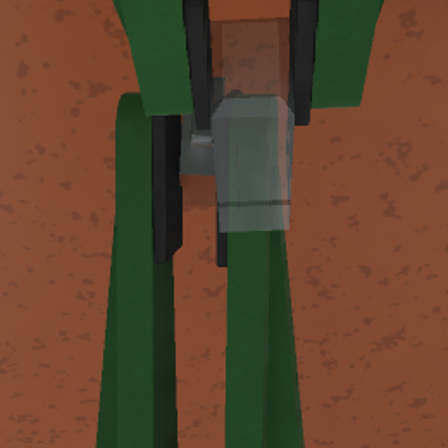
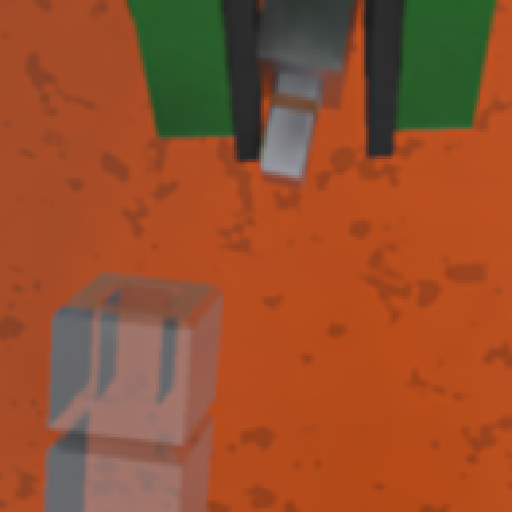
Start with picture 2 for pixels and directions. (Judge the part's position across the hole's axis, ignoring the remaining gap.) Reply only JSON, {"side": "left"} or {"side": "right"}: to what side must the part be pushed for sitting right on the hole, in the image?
{"side": "left"}

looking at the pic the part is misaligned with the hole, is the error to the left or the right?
to the right

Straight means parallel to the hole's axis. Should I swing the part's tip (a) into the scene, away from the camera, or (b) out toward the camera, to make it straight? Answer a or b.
a

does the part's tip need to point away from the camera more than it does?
yes

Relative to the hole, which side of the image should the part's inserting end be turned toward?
Right

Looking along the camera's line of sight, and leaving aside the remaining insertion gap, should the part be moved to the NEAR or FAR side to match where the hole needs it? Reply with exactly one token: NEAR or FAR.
NEAR

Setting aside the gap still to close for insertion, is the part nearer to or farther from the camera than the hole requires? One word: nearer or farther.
farther

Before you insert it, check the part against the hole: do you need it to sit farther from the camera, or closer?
Closer
